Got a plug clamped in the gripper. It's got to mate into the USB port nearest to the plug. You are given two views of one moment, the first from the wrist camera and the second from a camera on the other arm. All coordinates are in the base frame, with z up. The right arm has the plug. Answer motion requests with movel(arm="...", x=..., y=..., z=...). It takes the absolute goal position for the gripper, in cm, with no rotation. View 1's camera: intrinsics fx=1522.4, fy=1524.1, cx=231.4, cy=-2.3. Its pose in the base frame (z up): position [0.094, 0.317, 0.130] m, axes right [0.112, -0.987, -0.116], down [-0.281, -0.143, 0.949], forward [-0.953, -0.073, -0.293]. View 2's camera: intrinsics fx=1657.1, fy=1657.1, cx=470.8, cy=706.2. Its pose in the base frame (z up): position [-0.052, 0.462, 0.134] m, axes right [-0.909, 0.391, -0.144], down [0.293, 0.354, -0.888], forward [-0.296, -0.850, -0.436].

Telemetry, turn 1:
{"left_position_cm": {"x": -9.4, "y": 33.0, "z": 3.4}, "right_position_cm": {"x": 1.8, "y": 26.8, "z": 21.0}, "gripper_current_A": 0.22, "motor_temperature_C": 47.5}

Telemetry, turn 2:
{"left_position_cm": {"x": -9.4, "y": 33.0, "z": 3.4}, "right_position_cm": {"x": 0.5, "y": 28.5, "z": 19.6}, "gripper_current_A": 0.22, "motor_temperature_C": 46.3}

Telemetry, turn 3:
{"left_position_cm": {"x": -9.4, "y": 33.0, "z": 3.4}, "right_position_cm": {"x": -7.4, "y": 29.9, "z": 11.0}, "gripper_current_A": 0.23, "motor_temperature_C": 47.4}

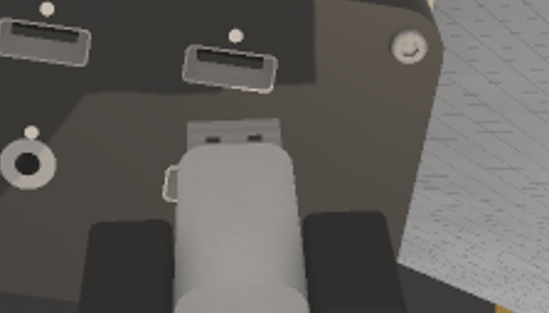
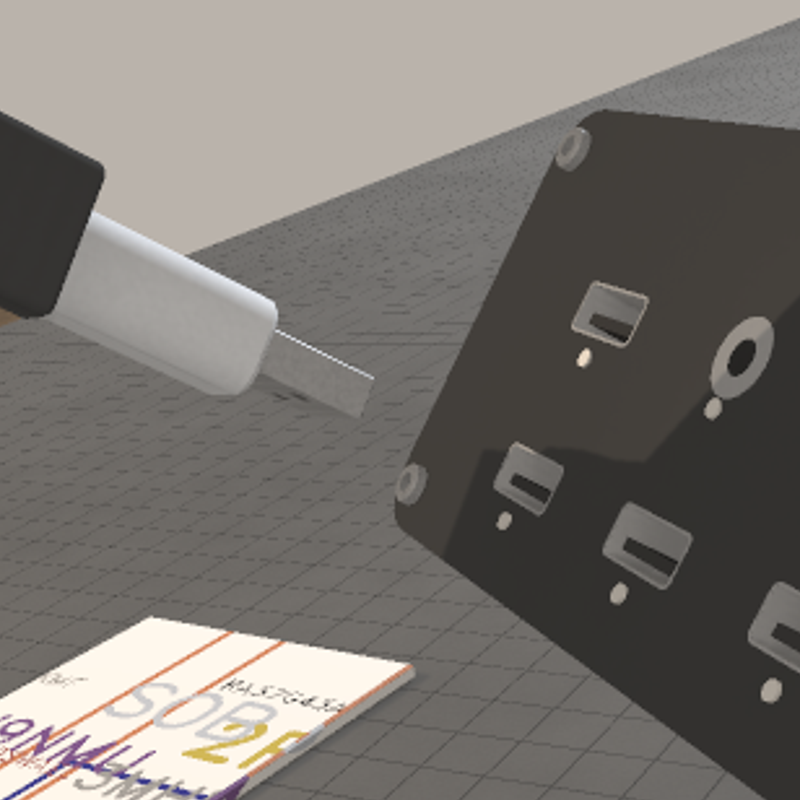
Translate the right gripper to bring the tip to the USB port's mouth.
movel(arm="right", x=-9.3, y=29.9, z=9.6)
